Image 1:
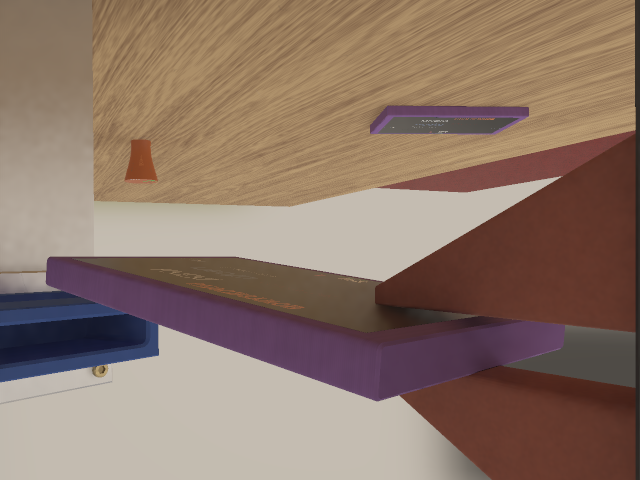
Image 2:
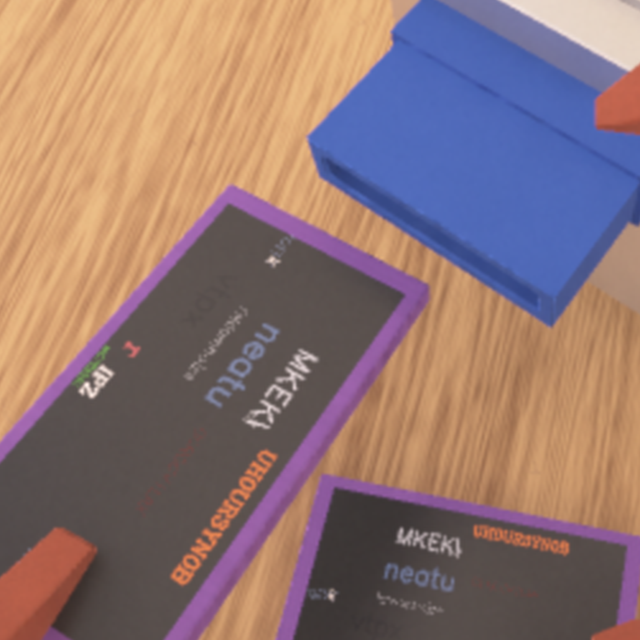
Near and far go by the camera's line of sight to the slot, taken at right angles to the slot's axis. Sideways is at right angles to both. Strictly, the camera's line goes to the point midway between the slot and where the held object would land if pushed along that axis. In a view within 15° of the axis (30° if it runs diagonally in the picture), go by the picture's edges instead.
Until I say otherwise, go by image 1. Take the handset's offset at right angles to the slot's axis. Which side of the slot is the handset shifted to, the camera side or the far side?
The far side, 22.2 mm.

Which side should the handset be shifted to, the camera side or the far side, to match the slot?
The camera side, 22.2 mm.

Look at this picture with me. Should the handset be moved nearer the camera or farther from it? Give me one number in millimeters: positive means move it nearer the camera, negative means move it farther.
+22.2 mm

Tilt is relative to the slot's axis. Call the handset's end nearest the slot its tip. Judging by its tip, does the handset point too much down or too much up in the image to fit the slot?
up

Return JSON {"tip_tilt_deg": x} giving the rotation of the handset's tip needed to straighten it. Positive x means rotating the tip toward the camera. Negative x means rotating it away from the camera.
{"tip_tilt_deg": 6}

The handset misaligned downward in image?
No

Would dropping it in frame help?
Yes

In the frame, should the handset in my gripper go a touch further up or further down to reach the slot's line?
down
